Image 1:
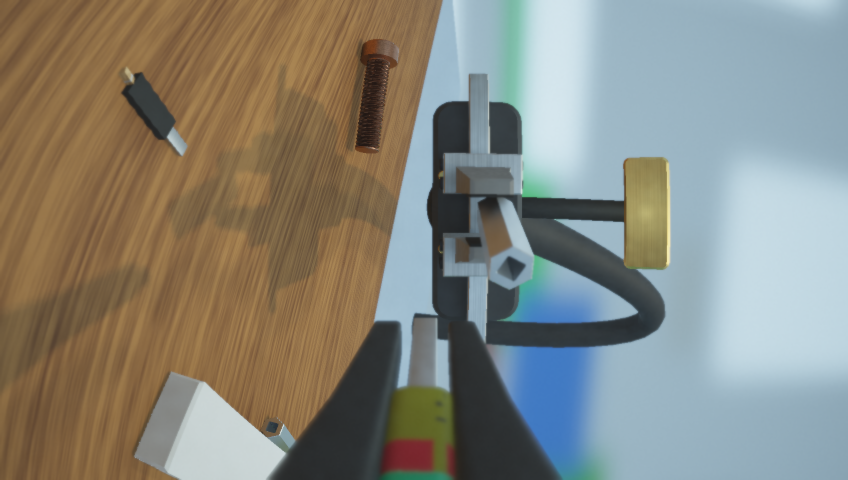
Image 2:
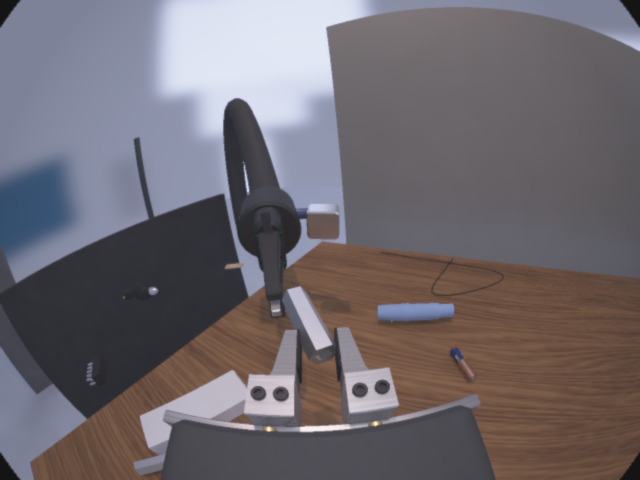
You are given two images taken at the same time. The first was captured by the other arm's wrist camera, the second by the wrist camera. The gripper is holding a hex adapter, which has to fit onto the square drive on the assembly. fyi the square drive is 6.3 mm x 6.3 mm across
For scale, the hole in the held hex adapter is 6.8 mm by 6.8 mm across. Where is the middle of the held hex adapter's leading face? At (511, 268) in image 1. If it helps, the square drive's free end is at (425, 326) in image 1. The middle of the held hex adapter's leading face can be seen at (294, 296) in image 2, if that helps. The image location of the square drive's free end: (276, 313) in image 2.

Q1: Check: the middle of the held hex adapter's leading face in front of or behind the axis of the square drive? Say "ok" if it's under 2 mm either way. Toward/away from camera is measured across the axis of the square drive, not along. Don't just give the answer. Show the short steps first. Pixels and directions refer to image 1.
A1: Image 1: leading end at (511, 268), square drive at (425, 326)
Image 2: leading end at (294, 296), square drive at (276, 313)
Let g be the gap along the axis, d the offset away from image 1's camera, and s the offset to the right in image 1
s ≈ 27.0 mm
In image 1 it looks 17.9 mm out along the axis: 0.47 g - 0.86 d + 0.21 s = 17.9
In image 2 it looks -9.1 mm out along the axis: 0.73 g - 0.09 d - 0.68 s = -9.1
Solving: g = 11.7 mm, d = -7.8 mm
Final answer: in front
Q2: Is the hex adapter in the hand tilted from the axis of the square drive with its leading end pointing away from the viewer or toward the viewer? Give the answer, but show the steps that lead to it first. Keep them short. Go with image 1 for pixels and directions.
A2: Leading end at (511, 268)
30 mm back along its center line: (498, 225)
If it were straight, that would be at (497, 239)
The difference has a component of 13.9 px toward the viewer
At about 2.69 px/mm, that's 13.9 / 2.69 = 5.2 mm
Its tail end leans asin(5.2 / 30) = 10° that way, so its leading end points away from the viewer
Final answer: away
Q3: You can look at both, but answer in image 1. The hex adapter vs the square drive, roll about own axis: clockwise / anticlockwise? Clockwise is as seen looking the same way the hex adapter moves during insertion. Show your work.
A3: Across its leading end, its midline runs from (499, 285) to (523, 251)
Matched to the square drive, that would run from (509, 287) to (513, 249)
So it's rolled about 29° anticlockwise
Final answer: anticlockwise
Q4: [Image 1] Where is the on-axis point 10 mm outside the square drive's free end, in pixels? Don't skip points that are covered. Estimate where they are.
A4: (426, 311)
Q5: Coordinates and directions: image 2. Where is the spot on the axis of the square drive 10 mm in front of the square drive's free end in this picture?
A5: (277, 325)
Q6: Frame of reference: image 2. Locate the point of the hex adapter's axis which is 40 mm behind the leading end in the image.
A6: (321, 350)
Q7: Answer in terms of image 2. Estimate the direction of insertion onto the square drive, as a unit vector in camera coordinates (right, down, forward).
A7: [-0.22, -0.49, 0.84]
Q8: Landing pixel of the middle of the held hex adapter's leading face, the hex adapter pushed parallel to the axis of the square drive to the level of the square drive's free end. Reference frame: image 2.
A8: (291, 283)
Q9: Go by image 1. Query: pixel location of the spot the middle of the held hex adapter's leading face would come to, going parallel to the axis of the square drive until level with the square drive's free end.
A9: (518, 283)
